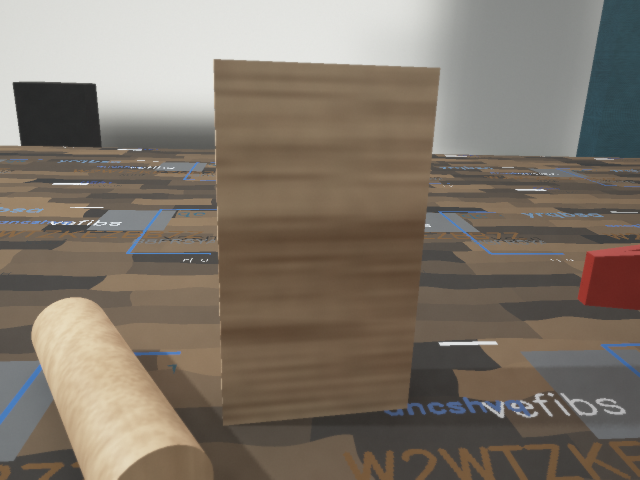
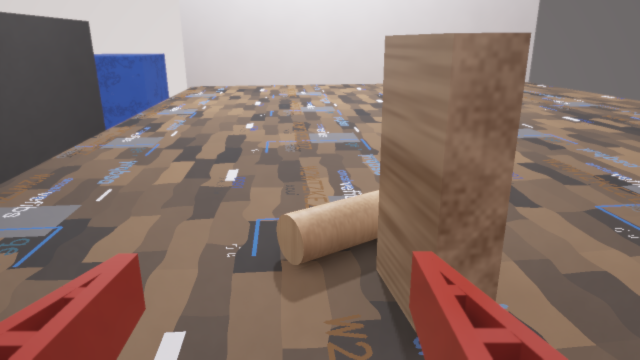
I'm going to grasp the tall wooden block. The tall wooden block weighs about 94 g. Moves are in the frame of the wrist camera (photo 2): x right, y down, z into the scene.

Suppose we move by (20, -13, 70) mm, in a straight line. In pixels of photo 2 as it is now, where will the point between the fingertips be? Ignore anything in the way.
(347, 204)

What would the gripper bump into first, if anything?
The tall wooden block
